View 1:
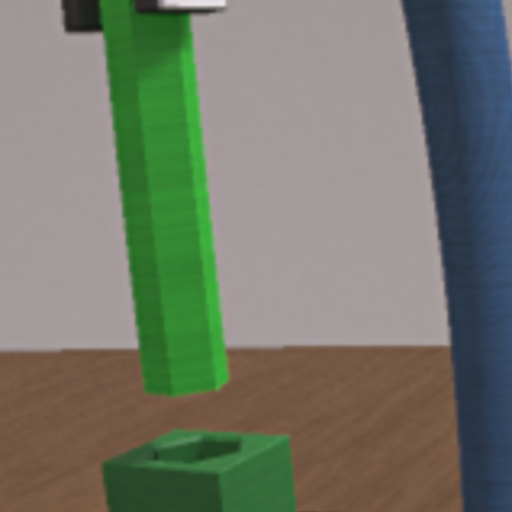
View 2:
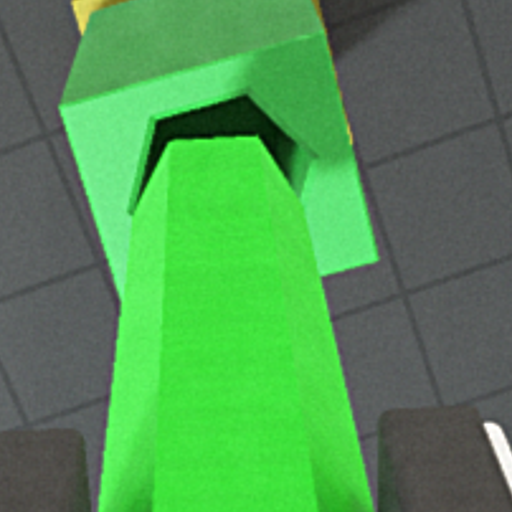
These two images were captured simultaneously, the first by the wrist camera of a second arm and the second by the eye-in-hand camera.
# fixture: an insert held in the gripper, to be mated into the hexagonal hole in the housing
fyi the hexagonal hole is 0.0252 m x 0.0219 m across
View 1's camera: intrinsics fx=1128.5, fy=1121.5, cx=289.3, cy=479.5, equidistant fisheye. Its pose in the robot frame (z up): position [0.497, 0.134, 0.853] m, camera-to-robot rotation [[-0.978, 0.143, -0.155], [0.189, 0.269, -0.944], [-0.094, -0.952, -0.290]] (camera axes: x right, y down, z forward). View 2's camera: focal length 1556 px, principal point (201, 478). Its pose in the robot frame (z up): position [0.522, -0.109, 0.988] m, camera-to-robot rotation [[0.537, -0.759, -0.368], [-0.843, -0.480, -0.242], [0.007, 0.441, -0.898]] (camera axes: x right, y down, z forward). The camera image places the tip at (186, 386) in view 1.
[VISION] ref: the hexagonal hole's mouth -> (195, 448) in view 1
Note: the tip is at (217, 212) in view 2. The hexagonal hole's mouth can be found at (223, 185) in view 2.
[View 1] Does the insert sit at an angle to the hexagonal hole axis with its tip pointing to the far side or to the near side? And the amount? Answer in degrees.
0°
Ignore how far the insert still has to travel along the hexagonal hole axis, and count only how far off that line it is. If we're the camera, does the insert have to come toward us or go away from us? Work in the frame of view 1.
away from us
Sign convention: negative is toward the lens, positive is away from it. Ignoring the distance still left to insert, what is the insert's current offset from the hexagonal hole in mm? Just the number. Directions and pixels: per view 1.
-1.5
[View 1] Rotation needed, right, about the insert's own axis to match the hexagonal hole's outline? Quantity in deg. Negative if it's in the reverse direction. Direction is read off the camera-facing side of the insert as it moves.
12
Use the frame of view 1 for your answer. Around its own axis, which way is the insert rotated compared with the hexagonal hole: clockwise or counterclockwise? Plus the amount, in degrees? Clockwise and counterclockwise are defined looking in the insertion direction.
clockwise, 12°
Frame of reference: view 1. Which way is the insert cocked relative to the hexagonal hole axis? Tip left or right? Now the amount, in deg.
0°
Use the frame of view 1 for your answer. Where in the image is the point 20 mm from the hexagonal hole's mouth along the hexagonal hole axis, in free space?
(186, 372)
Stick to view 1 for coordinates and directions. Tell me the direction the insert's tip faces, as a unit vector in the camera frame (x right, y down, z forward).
[0.09, 0.95, 0.29]
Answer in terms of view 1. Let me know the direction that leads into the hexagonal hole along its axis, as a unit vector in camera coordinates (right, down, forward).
[0.09, 0.95, 0.29]
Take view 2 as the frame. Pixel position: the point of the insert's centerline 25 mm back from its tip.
(221, 276)
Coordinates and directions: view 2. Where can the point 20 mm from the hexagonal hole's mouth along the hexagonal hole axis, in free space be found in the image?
(226, 228)
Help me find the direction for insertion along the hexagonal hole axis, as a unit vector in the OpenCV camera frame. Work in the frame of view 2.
[-0.01, -0.44, 0.90]
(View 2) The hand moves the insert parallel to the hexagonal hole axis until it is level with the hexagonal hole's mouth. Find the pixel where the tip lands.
(215, 177)
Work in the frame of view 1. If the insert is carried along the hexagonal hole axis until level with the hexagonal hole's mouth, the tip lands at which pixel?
(194, 450)
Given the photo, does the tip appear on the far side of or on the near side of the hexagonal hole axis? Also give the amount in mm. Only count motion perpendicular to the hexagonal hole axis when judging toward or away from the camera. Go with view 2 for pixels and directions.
near side, 1.2 mm
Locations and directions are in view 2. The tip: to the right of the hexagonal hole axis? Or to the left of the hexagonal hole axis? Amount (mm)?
left, 0.9 mm
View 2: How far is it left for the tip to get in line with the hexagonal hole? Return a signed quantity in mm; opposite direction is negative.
-0.9
